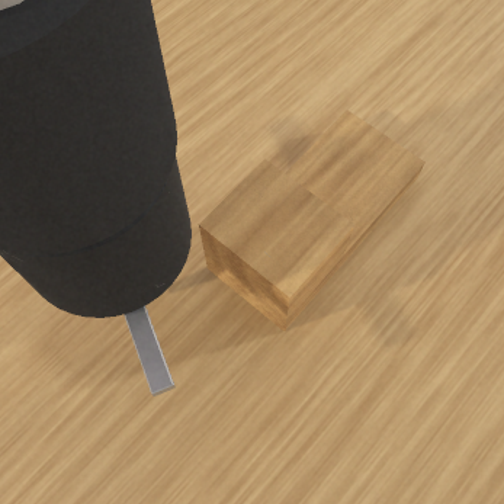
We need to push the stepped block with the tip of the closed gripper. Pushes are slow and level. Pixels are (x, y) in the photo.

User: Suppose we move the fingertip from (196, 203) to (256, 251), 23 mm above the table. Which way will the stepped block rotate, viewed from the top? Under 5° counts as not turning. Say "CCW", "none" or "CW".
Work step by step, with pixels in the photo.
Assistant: In the photo, it goes mostly right.
The center of mass is at (300, 225).
The push's line passes below the center of mass.
Pushing right, below the center of mass, turns it counterclockwise.
Answer: CCW
